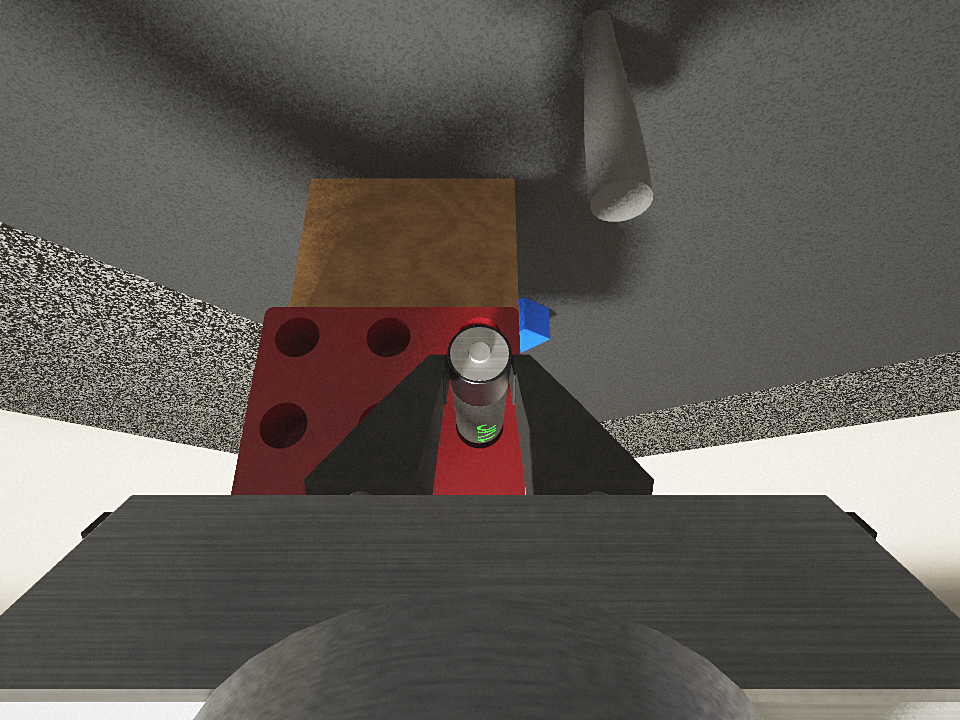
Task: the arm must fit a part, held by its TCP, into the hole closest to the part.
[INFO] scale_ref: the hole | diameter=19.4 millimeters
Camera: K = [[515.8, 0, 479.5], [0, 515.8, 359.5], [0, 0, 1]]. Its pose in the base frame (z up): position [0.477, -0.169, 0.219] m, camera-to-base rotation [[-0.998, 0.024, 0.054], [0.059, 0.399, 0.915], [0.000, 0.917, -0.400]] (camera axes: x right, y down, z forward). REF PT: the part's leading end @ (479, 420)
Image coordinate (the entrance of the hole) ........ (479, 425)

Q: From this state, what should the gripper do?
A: It's lined up and straight, so push it straight in.
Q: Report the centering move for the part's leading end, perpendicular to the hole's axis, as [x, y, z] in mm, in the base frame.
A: [0.0, 0.0, -0.1]
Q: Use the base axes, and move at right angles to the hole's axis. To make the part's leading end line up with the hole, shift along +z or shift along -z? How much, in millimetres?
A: -z, 0.1 mm
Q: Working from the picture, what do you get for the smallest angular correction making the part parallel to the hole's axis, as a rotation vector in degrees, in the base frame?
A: [0, 0, 0]
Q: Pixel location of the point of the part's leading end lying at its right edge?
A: (502, 420)
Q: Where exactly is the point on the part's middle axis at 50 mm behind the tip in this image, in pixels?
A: (479, 373)
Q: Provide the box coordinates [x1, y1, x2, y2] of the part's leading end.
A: [456, 399, 502, 443]
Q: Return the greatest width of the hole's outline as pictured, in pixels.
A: 48 px
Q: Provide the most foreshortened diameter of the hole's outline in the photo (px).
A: 46 px
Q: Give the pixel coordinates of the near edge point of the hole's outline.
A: (479, 448)
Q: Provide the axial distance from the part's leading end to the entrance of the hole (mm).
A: 6.4 mm
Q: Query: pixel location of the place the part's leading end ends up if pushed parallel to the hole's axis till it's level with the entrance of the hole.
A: (479, 425)
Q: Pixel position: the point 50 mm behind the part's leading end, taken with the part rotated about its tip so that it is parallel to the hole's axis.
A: (479, 373)
